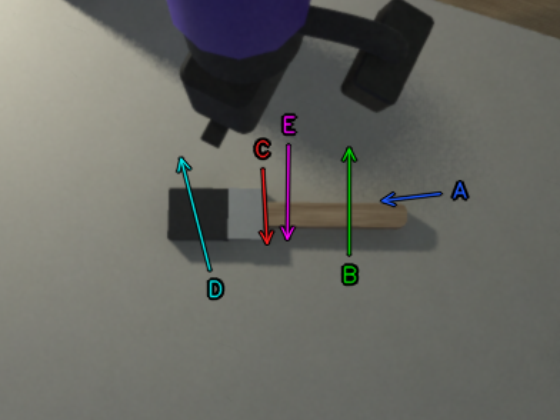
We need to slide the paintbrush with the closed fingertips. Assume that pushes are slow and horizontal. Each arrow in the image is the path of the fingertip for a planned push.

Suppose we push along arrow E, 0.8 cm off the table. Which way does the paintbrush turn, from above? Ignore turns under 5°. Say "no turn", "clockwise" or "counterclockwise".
clockwise

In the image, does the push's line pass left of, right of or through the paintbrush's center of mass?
Right of it

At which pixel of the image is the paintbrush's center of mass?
[268, 215]

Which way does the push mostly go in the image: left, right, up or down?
down
